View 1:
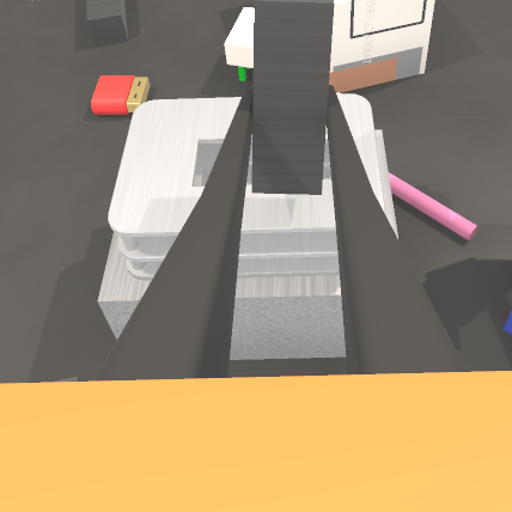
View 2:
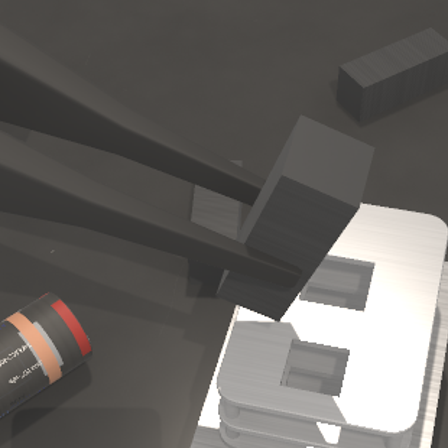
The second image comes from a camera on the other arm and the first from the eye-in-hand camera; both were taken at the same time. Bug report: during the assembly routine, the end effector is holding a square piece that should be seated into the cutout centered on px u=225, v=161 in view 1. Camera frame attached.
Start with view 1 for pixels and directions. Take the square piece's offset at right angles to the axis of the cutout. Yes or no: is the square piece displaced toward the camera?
Yes
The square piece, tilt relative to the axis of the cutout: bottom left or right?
left
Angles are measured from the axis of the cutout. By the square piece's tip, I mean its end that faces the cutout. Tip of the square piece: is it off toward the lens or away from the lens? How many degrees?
Toward the lens, 19°
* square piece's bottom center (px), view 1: (286, 175)
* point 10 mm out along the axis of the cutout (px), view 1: (222, 143)
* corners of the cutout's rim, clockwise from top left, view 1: (198, 139), (257, 137), (255, 184), (191, 186)
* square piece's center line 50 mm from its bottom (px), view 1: (292, 28)
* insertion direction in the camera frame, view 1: [0.03, 0.72, 0.69]
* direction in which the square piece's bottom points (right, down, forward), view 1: [-0.04, 0.91, 0.41]
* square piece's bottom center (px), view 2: (255, 282)
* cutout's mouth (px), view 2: (337, 281)
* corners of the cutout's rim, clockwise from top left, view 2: (311, 251), (375, 262), (364, 311), (298, 299)
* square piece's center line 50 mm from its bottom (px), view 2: (313, 186)
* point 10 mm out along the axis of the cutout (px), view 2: (339, 261)
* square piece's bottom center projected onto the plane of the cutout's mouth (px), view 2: (255, 320)
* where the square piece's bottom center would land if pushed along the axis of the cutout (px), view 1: (289, 211)
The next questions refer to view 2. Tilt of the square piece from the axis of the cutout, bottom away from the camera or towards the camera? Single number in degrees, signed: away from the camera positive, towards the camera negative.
8
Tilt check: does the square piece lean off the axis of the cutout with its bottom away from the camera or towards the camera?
away
